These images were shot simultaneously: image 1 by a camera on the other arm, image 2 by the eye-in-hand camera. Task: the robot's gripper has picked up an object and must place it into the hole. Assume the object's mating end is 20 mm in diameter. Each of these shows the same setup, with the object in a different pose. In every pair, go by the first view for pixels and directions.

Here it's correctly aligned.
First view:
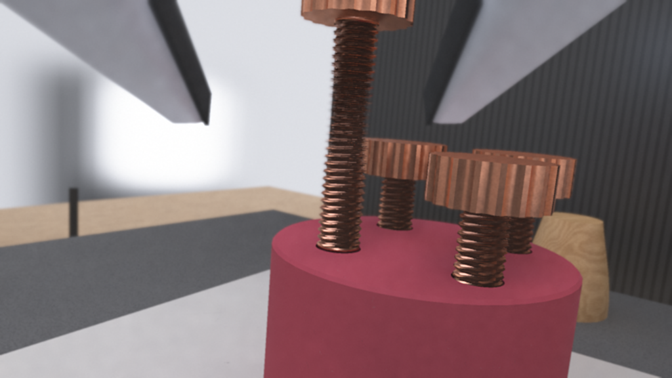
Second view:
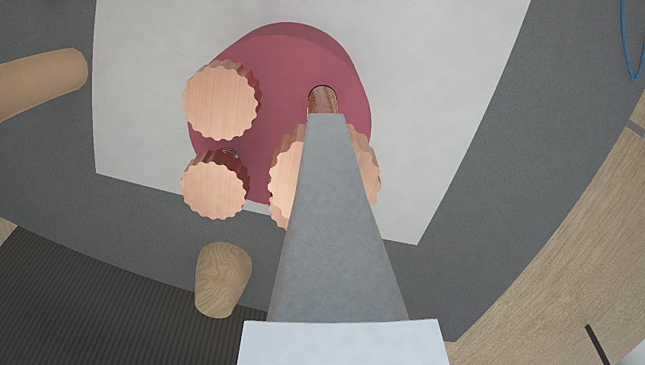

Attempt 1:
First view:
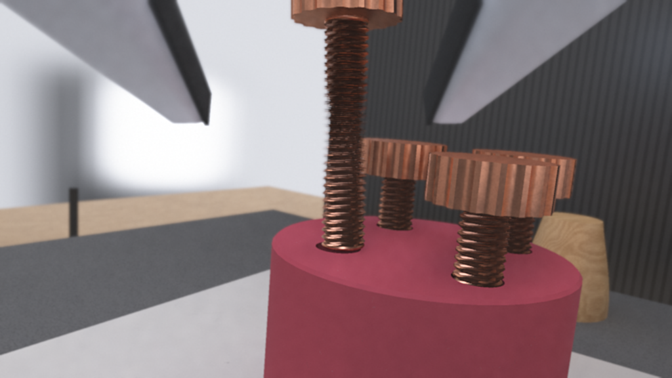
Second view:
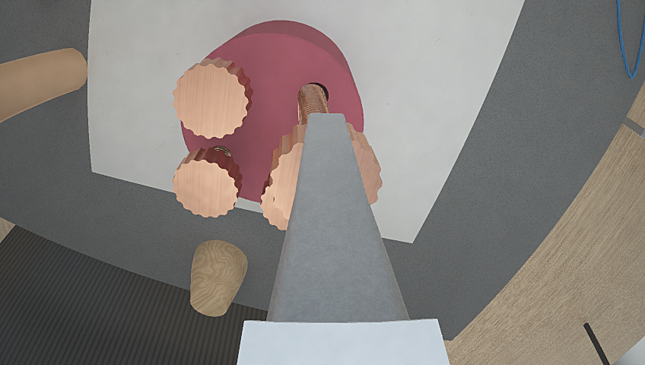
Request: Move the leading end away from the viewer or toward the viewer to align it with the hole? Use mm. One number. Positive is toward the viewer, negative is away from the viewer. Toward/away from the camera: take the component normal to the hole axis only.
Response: -0.8

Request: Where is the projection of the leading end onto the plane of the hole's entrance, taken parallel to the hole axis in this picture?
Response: (343, 248)

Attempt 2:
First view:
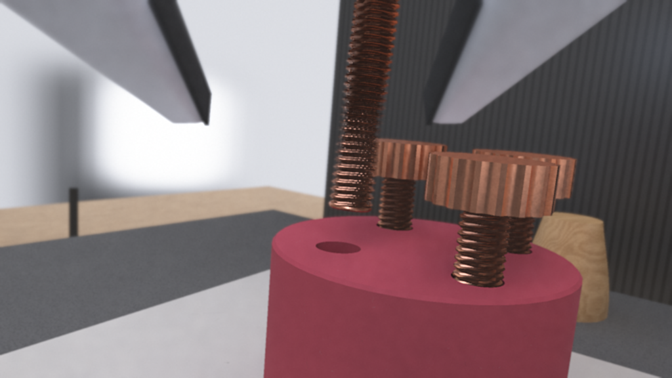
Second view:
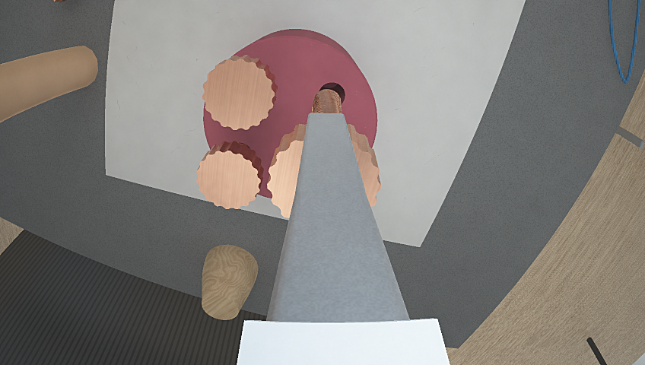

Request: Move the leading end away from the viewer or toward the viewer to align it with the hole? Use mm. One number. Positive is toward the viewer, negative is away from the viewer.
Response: -1.2

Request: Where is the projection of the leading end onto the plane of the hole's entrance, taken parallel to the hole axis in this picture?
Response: (346, 248)
